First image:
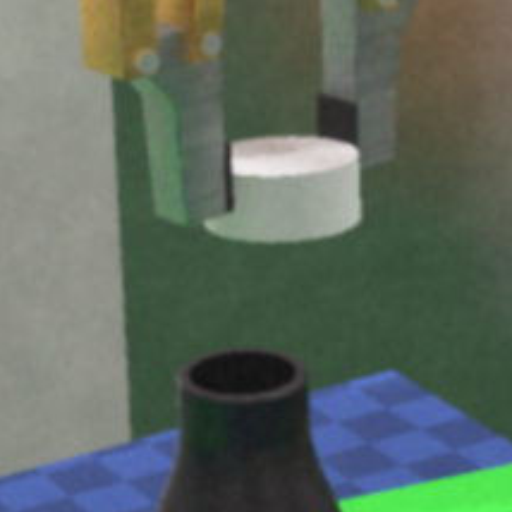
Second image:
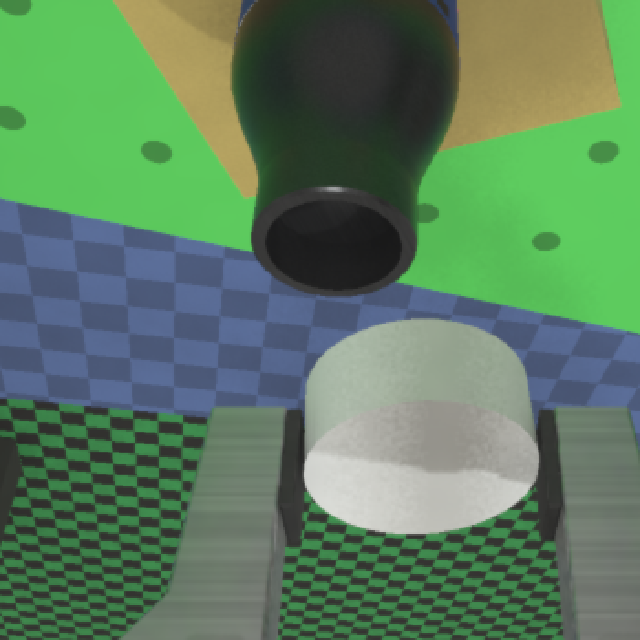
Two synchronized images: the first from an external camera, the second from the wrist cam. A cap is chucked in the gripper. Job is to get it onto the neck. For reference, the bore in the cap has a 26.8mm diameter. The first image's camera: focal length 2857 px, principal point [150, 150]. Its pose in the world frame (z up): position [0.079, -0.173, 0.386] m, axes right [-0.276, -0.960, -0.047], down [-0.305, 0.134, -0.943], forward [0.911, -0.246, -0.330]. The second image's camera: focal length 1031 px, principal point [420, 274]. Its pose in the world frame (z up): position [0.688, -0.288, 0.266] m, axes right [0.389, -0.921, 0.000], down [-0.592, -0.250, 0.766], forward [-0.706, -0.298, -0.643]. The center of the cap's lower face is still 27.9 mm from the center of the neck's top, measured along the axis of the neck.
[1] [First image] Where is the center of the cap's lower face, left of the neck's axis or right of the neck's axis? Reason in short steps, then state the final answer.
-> Leading end at [282, 221], neck at [242, 373]
Gap along the axis ≈ 27.9 mm
Pushed straight on, it lands at [286, 352]
Its miss has a component of 45.0 px right
Scale that way ≈ 5.06 px/mm
Offset = 45.0 / 5.06 = 8.9 mm
Answer: right
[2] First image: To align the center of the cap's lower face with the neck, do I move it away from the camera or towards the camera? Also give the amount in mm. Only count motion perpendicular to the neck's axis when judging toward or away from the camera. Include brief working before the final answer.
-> The first image: leading end at [282, 221], neck at [242, 373]
The second image: leading end at [416, 391], neck at [334, 247]
Let g be the gap along the axis, d the offset away from the first image's camera, and s the offset to the right in the first image
s ≈ 8.9 mm
In the first image it looks 29.3 mm out along the axis: 0.92 g + 0.4 d = 29.3
In the second image it looks 18.9 mm out along the axis: 0.75 g - 0.55 d + 0.37 s = 18.9
Solving: g = 27.7 mm, d = 9.4 mm
Answer: towards, 9.4 mm
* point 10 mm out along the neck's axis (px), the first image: [240, 326]
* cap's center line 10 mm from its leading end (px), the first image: [280, 172]
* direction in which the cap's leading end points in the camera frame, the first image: [0.05, 0.97, 0.24]
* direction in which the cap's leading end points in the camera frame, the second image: [-0.06, -0.71, 0.70]
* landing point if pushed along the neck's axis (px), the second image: [417, 240]
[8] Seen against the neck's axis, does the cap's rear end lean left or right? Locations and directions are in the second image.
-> right
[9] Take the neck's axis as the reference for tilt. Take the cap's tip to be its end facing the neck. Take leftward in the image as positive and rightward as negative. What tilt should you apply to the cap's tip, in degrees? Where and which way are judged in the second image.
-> -3°
